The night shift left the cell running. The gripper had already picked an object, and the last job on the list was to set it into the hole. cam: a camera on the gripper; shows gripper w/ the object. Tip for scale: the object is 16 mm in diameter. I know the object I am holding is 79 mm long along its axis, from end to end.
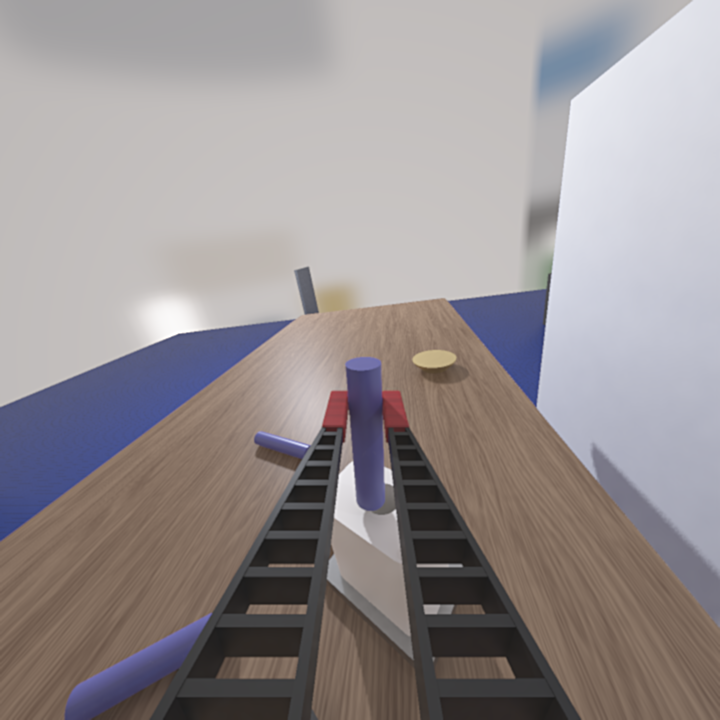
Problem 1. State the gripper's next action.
Tilt the object's back end 6° to the left, pivoting on its lower end. Shift the object 7 mm to the right and 2 mm further from the camera. Then push it straight in.
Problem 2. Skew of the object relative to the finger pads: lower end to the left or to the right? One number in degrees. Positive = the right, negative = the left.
3
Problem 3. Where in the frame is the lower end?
(370, 498)
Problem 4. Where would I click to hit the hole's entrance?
(382, 498)
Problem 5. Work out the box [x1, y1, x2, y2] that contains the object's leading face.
[355, 486, 385, 511]
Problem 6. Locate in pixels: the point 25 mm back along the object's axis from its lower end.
(368, 461)
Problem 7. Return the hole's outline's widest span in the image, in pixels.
36
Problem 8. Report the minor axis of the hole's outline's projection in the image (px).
31
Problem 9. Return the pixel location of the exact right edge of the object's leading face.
(384, 496)
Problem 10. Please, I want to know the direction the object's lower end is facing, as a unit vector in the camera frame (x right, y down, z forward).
[0.05, 0.94, 0.34]
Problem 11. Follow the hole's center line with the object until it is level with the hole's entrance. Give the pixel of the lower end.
(371, 504)
